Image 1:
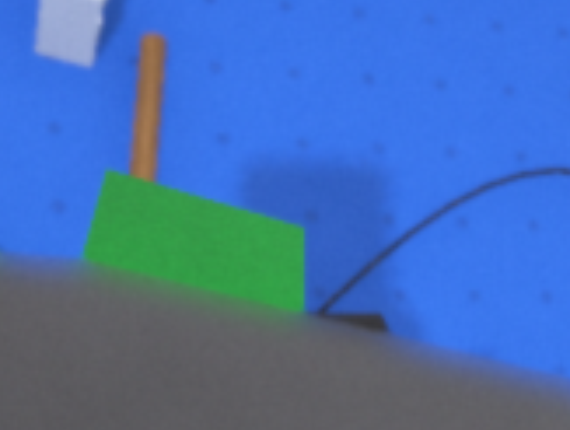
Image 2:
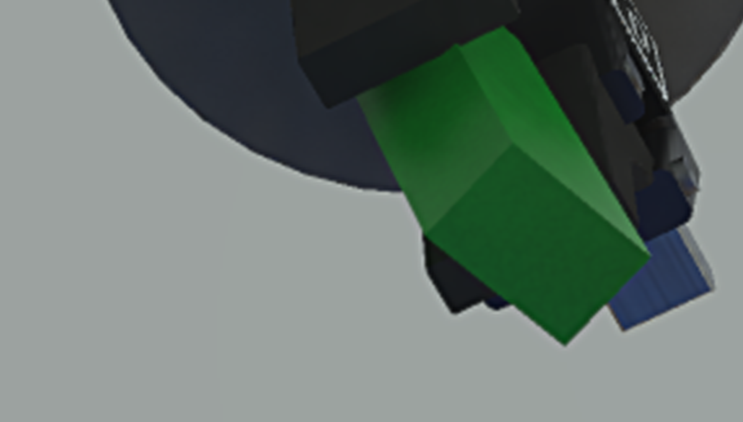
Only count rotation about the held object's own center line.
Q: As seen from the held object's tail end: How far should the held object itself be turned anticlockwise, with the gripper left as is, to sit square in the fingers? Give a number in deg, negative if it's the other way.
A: 18
